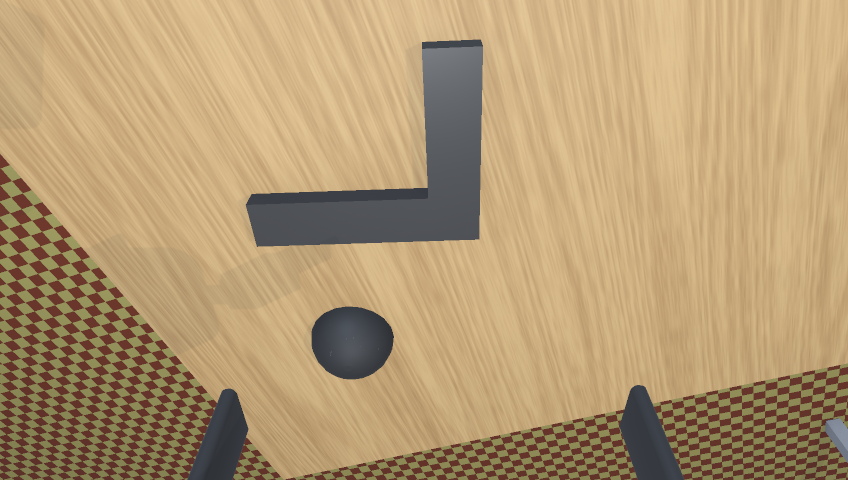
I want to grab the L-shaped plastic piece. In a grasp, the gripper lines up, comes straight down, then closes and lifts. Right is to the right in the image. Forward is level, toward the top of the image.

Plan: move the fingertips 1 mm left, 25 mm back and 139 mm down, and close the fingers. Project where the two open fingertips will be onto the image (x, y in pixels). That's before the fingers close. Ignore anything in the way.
(331, 203) and (522, 201)

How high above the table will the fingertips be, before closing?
7 mm

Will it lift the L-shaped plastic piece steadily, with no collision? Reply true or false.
false

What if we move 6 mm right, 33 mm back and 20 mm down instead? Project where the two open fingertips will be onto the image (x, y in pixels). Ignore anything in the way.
(300, 425) and (600, 422)

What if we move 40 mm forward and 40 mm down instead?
(259, 183) and (611, 179)

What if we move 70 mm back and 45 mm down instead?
(310, 428) and (549, 426)

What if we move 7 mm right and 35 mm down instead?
(301, 311) and (612, 308)
